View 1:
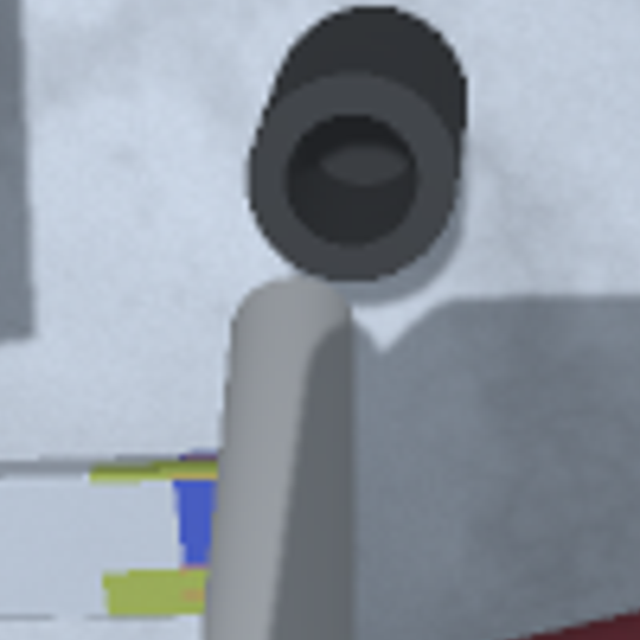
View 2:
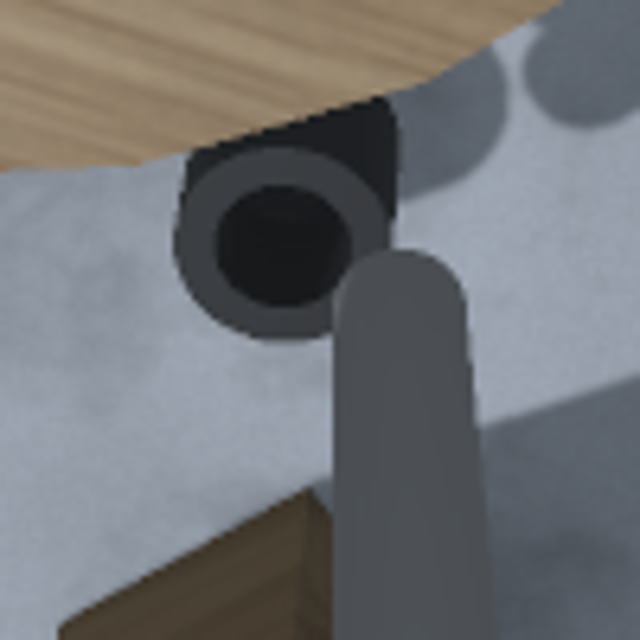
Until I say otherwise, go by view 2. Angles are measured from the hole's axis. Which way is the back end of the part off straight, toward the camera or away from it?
Toward the camera, by 6°.
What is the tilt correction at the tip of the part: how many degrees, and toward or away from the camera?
6° toward the camera
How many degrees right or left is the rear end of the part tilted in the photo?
2° right.
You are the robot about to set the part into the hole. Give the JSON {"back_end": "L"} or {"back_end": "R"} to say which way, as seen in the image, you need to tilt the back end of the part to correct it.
{"back_end": "L"}
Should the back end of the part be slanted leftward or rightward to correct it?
It should be slanted leftward.
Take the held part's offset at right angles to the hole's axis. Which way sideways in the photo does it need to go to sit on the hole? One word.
left
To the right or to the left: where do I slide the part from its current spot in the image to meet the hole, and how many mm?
To the left, 9.0 mm
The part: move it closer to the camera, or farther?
Farther
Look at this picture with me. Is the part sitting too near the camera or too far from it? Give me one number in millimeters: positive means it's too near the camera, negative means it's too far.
+1.1 mm
